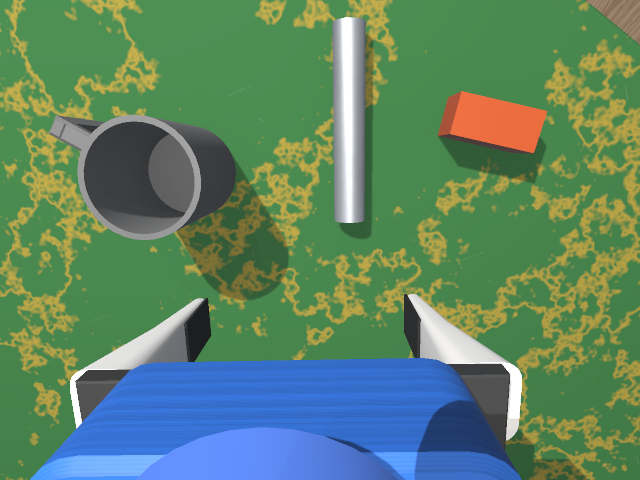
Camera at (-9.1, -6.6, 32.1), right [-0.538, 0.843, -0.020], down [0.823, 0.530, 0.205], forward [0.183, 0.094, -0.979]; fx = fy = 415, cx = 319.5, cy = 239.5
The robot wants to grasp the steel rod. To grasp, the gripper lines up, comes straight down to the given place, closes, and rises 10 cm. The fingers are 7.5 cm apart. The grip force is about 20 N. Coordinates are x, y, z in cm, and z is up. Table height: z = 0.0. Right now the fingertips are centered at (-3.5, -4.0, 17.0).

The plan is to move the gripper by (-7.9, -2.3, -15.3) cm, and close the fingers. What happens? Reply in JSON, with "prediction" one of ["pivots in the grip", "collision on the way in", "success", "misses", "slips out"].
{"prediction": "slips out"}

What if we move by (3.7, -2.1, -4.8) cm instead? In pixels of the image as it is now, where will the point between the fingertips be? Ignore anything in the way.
(236, 315)

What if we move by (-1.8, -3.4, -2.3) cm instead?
(263, 221)
